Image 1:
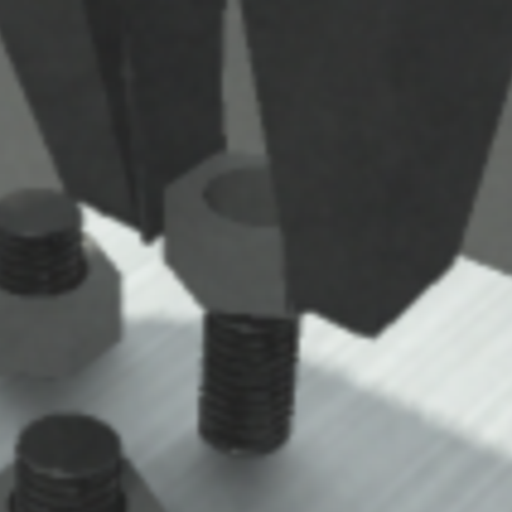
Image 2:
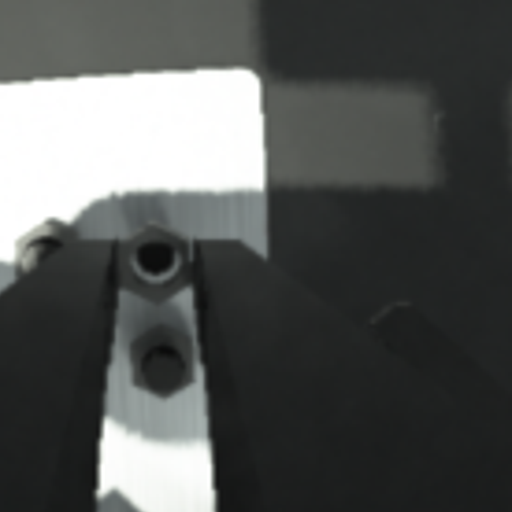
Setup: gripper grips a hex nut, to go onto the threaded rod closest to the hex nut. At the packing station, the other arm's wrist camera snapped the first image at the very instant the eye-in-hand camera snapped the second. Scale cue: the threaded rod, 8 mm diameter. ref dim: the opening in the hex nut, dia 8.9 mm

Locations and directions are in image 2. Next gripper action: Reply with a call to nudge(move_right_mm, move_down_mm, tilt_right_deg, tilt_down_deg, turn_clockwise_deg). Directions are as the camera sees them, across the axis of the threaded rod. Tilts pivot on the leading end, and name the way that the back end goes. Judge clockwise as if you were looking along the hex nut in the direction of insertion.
nudge(0.0, 0.0, 0, 0, 0)

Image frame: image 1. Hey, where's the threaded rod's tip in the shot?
(253, 301)

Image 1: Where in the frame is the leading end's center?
(256, 272)

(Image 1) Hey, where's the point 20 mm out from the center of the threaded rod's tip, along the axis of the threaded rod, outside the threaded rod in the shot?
(271, 73)

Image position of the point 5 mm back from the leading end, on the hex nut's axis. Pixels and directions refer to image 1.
(260, 216)

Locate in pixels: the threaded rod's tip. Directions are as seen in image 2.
(155, 256)

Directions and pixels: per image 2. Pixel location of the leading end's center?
(155, 258)

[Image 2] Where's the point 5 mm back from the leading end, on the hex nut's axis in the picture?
(155, 263)

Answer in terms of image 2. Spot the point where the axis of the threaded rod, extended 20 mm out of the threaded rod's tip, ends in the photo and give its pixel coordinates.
(155, 277)

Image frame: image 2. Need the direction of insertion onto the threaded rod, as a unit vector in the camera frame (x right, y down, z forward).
[0.00, -0.20, 0.98]

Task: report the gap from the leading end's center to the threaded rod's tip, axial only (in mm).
2.8

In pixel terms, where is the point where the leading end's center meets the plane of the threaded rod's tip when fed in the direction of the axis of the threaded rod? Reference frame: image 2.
(155, 256)

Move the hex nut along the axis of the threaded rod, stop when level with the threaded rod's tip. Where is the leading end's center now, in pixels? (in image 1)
(253, 301)
